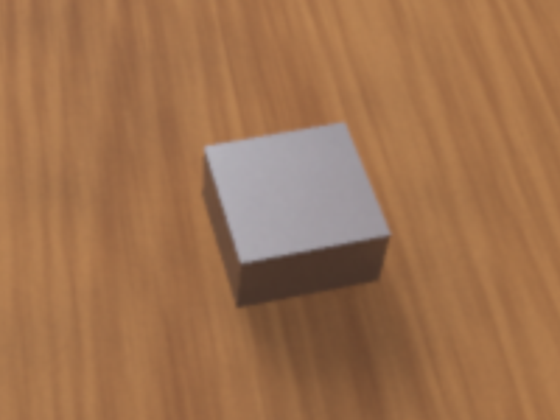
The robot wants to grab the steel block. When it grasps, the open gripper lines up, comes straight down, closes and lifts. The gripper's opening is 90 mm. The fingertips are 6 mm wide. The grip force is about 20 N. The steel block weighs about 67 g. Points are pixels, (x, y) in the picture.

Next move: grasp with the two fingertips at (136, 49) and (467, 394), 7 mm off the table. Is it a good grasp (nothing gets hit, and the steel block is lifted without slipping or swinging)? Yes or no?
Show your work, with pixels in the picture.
Way in: clear.
The fingers overlap it by 7 mm from their tips.
Width at the pads: 28 mm
Once gripped, the pads press on it about 20° from head-on.
Weight: about 67 g
Center of mass: (291, 213), 1 mm horizontally from the middle of where it's gripped
The pads can hold that.
Answer: Yes
